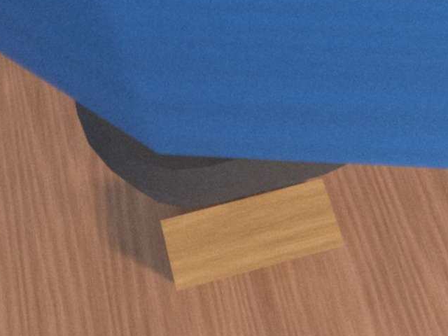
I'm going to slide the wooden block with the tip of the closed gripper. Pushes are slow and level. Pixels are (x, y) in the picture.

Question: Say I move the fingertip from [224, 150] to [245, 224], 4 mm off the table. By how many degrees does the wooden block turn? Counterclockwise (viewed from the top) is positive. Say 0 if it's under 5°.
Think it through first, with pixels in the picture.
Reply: In the picture, it goes mostly down.
The center of mass is at [249, 233].
The push's line passes through the center of mass.
Pushing down, through the center of mass, slides it with almost no turn.
Answer: 0
